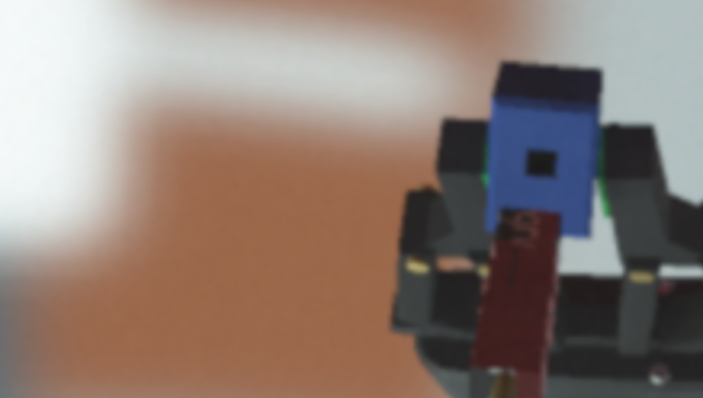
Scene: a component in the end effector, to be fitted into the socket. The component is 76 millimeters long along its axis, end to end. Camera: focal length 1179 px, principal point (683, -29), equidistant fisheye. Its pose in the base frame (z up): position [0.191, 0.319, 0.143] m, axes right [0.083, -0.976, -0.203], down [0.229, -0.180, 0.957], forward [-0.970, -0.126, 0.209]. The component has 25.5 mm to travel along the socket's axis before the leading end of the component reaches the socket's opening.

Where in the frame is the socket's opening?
(541, 163)
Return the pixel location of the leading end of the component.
(531, 220)
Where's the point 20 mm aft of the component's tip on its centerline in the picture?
(519, 299)
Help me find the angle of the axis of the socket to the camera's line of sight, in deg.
28
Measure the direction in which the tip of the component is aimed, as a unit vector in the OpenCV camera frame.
[-0.04, -0.32, 0.95]
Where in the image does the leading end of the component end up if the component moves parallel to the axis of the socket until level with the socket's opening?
(544, 140)
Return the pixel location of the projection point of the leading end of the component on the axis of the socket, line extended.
(529, 246)
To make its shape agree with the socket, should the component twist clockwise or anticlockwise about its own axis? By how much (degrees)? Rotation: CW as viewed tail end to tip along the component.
Unclear from this view: somewhere between 7° clockwise and 26° anticlockwise. I'd look again from closer, or from another side.
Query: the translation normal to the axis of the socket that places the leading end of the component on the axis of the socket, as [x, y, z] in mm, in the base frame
[-0.4, -0.3, 4.4]
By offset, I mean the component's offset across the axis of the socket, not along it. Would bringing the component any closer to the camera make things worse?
Yes
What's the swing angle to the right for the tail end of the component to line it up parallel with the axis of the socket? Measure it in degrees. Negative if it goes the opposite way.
0
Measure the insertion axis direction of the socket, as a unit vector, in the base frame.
[-0.99, -0.02, -0.10]
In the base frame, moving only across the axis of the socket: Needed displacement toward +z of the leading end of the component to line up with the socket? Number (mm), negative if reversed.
4.4
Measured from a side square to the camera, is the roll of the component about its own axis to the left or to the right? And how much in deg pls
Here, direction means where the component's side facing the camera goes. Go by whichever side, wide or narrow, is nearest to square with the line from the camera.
Unclear from this view: somewhere between 9° left and 24° right. I'd look again from closer, or from another side.
